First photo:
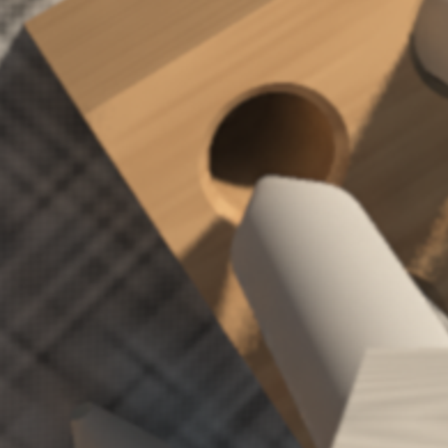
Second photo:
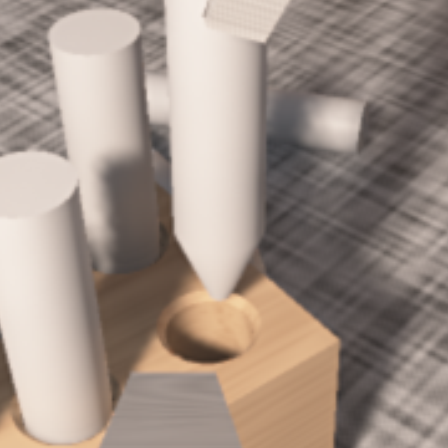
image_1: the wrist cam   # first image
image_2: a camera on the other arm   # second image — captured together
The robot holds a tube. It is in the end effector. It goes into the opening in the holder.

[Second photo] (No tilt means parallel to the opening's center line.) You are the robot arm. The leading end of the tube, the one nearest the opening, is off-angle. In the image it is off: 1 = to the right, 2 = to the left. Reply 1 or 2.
2

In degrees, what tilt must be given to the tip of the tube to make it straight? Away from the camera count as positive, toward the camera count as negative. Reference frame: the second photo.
+6.9°

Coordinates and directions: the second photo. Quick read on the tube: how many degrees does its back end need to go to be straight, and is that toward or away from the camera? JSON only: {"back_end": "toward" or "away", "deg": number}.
{"back_end": "toward", "deg": 6.9}

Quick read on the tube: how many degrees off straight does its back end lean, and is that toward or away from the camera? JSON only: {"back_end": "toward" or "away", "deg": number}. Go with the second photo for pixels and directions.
{"back_end": "away", "deg": 6.9}

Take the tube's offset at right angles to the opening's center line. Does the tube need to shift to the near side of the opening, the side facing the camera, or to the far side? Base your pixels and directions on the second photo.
near

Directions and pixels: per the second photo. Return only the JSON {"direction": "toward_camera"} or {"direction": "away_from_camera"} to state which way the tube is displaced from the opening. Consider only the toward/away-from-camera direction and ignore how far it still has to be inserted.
{"direction": "away_from_camera"}

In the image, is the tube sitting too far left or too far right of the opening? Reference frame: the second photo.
Right

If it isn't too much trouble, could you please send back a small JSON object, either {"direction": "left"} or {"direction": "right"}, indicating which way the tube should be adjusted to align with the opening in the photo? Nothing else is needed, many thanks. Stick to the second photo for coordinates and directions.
{"direction": "left"}

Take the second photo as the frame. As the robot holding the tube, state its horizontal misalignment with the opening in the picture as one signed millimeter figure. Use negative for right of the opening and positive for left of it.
-3.1 mm
